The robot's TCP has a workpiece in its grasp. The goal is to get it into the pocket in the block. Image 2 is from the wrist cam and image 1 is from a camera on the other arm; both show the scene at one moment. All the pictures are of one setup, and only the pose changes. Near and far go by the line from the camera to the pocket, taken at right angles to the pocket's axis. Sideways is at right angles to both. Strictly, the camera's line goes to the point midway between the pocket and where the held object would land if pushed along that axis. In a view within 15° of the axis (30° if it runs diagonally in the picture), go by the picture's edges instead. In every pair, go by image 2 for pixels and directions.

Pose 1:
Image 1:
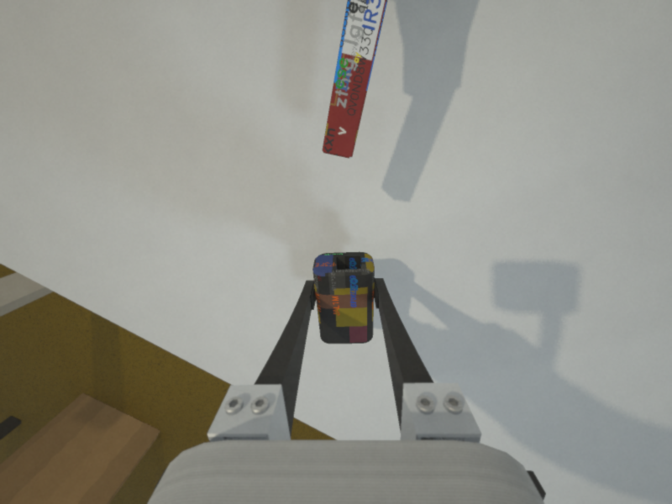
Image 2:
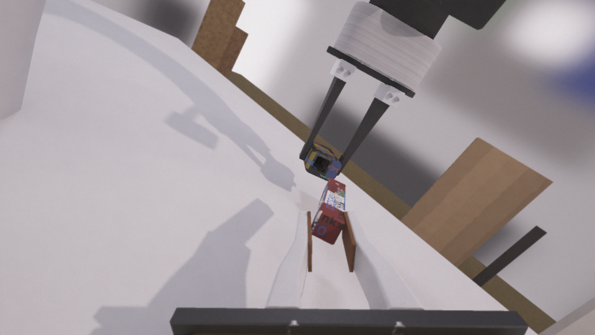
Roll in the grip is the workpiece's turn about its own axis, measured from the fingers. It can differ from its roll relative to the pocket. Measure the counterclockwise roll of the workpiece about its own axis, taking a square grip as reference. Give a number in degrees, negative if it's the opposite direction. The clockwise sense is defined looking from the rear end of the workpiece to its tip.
-24
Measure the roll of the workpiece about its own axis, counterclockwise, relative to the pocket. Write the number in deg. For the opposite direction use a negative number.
2

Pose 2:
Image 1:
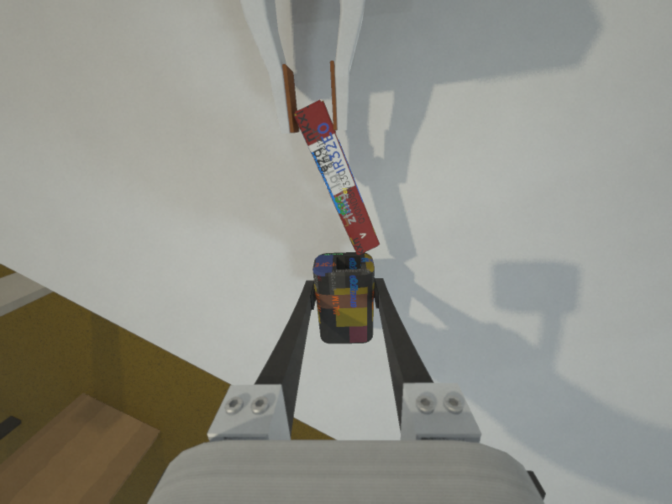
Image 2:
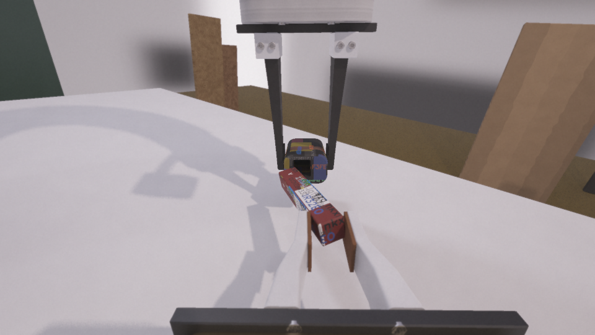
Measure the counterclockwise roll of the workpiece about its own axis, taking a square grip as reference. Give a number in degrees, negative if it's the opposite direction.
11
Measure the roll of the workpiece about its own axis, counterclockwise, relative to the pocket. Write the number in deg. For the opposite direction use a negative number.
11
